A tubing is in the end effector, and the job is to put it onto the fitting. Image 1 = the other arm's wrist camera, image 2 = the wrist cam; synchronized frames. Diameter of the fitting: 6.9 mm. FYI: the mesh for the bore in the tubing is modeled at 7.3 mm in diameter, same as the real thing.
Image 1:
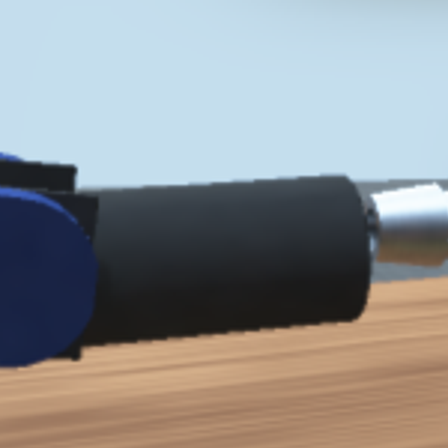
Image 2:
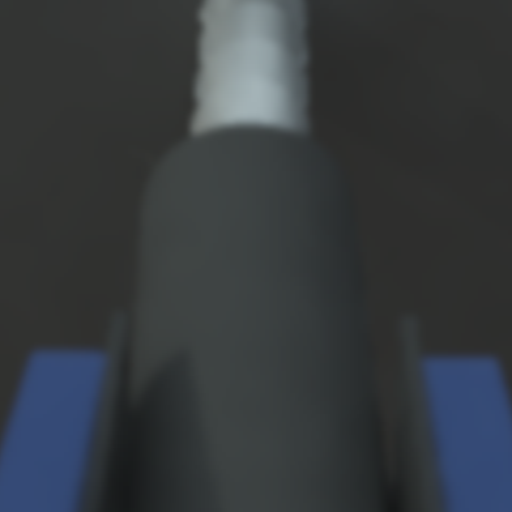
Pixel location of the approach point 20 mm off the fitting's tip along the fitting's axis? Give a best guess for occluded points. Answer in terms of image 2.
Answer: x=243, y=367
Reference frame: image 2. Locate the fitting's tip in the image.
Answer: x=249, y=174
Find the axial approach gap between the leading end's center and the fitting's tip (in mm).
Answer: 1.7
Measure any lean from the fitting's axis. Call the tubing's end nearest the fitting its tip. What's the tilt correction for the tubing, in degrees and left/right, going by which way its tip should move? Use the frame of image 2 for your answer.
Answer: 1.7° right
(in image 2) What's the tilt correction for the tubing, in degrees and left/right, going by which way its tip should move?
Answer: 1.7° right
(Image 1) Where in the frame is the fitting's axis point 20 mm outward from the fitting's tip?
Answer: x=123, y=237
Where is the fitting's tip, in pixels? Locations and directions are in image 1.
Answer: x=371, y=228
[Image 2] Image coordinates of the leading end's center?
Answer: x=248, y=212
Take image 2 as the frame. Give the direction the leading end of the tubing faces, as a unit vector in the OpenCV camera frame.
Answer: [-0.04, -0.31, 0.95]
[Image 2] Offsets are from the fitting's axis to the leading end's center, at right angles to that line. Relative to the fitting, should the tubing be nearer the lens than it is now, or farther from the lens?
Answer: Nearer
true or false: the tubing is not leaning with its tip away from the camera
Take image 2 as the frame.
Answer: true
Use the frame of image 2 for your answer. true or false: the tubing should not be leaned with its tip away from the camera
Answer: false
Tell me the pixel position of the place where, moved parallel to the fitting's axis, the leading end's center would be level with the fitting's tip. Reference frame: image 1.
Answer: x=370, y=246
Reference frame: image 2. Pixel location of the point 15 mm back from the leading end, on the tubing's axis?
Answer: x=252, y=365
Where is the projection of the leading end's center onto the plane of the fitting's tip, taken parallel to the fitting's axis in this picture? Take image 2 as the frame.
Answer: x=248, y=198
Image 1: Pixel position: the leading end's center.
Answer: x=350, y=247
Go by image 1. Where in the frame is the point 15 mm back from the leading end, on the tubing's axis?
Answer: x=166, y=262
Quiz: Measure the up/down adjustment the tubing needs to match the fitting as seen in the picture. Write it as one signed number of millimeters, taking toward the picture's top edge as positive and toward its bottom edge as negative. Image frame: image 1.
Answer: +1.5 mm
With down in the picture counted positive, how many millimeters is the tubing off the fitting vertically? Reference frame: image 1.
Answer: 1.5 mm
